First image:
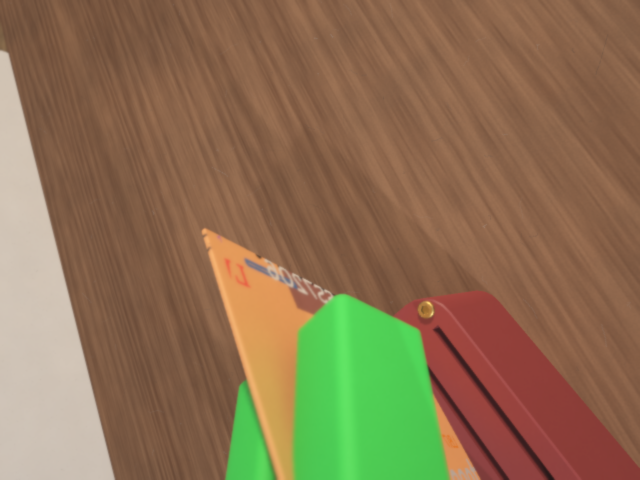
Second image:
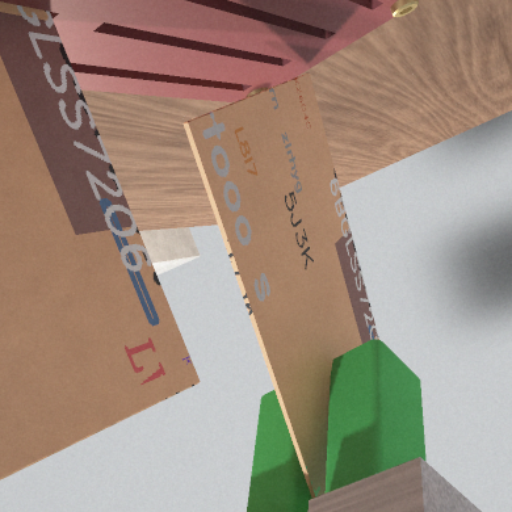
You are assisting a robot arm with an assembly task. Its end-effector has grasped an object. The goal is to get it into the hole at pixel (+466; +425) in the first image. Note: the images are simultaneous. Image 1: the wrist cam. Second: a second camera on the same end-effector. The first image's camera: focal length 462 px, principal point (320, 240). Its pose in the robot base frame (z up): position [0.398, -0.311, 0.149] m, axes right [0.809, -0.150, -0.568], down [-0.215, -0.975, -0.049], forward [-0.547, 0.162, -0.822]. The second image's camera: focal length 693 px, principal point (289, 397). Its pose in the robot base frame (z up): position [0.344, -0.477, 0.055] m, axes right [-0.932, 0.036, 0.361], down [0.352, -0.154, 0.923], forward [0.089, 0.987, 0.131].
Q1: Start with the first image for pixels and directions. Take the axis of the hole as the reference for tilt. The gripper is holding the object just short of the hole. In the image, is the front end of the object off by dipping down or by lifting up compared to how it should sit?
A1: down
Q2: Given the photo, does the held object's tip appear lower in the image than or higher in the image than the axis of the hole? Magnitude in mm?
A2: 7 mm higher
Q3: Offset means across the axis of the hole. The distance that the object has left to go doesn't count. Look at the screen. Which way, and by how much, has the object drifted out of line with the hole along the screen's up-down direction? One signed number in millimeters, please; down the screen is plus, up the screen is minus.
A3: -7 mm
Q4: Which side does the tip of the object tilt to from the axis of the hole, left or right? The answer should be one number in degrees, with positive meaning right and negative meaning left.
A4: -1
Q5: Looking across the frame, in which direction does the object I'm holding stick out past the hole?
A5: To the left.
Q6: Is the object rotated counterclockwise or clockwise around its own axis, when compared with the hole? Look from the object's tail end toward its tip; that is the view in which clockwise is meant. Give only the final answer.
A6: clockwise
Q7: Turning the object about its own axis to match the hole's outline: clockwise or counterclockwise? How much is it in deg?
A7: 2° counterclockwise
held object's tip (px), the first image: (436, 403)
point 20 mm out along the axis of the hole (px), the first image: (443, 447)
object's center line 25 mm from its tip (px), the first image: (403, 396)
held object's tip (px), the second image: (256, 93)
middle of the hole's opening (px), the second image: (210, 48)
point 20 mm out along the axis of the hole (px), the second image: (253, 159)
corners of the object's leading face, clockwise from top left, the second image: (187, 121), (303, 74), (307, 73), (191, 119)
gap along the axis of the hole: 8 mm
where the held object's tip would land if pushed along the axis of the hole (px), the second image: (241, 53)
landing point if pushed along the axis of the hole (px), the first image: (445, 397)
